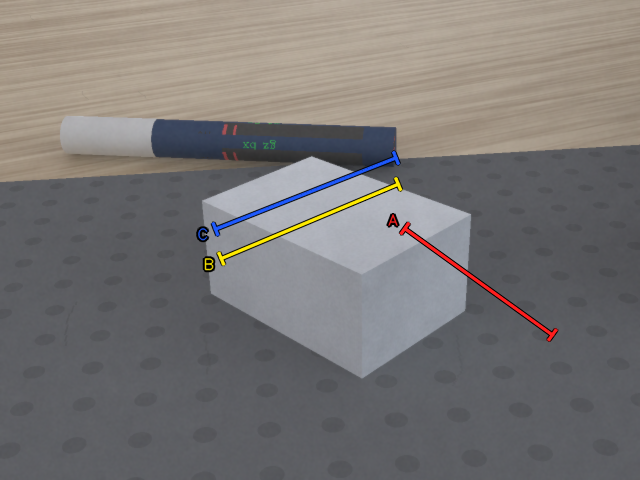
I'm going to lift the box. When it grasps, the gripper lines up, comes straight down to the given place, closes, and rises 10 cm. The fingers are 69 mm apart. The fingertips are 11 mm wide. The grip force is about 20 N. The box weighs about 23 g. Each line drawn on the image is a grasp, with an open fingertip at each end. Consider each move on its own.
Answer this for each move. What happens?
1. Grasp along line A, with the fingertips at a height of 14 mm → It slips out as the fingers close.
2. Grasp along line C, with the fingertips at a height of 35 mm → The fingers miss it, and close on air.
